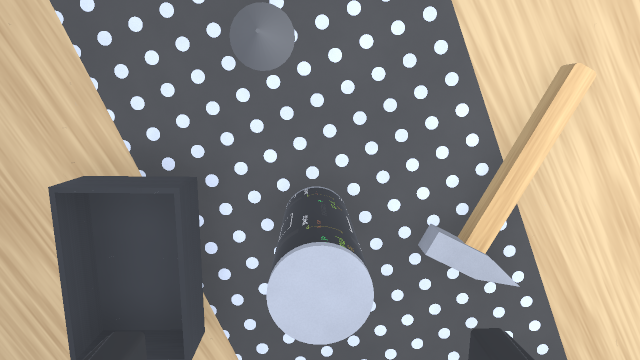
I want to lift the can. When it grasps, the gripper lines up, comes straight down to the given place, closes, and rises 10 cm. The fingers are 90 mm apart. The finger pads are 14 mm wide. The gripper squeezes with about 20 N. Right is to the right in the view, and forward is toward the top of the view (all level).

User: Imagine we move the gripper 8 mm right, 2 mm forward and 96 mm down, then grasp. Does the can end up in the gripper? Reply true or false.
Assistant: false

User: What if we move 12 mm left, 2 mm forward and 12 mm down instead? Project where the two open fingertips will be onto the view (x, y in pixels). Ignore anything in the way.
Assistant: [125, 326] and [416, 324]

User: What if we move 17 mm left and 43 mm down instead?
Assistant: [148, 286] and [379, 284]
